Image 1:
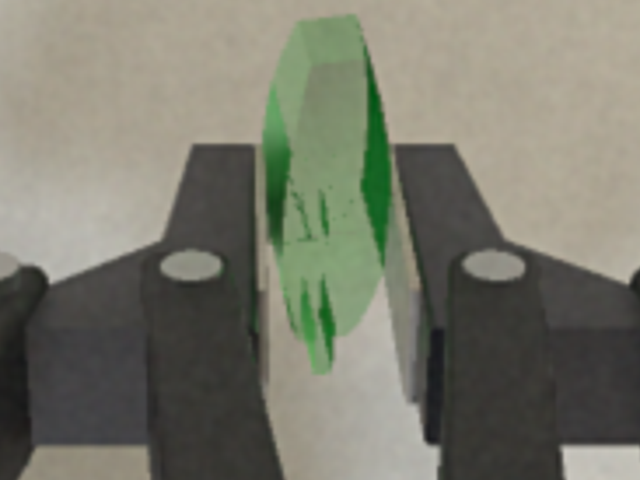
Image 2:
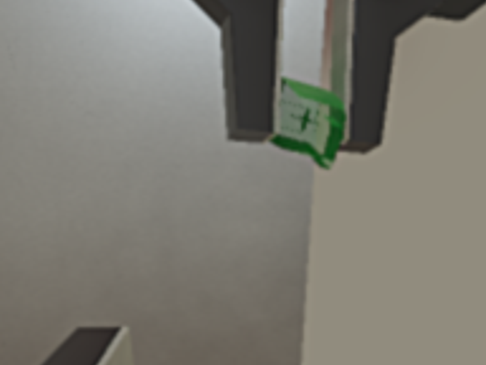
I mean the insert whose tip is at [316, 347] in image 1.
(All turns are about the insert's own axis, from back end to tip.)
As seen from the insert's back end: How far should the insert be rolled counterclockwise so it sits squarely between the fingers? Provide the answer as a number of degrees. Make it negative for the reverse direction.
-9.5
